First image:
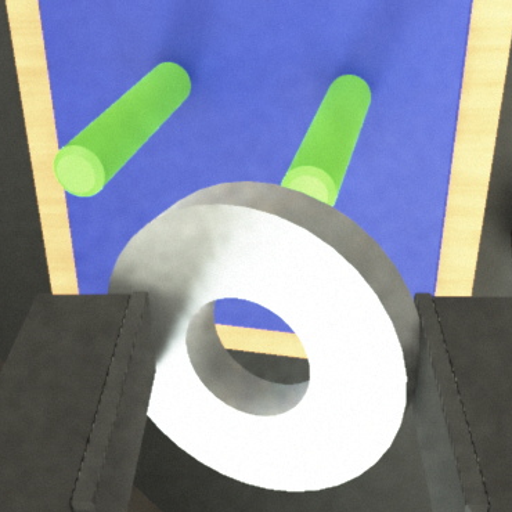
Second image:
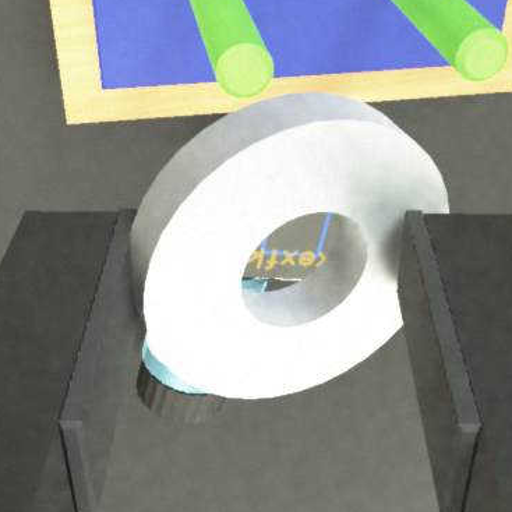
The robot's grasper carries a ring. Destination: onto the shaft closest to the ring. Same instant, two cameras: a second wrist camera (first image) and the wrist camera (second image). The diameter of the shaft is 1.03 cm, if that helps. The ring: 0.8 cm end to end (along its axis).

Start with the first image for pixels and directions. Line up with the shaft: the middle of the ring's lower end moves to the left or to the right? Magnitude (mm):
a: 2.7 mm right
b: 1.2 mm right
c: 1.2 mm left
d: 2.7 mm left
d

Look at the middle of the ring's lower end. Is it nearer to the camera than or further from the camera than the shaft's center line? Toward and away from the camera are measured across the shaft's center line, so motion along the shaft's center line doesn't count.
nearer

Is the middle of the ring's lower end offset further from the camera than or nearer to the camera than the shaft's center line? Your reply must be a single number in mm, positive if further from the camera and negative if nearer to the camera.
-3.1

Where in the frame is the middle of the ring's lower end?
(272, 329)

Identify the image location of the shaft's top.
(307, 195)

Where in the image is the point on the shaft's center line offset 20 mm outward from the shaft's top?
(285, 245)

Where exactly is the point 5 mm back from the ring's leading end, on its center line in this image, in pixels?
(256, 347)

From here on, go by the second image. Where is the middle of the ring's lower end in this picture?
(280, 237)

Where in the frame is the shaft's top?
(246, 74)

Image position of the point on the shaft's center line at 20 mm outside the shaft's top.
(267, 125)

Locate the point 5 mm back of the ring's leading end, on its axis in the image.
(296, 259)

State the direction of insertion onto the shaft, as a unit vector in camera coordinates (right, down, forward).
[-0.19, -0.57, 0.80]

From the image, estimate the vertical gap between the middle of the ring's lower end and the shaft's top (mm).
47.8 mm

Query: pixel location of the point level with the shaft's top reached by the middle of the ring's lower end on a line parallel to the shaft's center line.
(226, 86)

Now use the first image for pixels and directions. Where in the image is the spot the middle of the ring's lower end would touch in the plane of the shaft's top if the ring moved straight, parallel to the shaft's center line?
(327, 186)
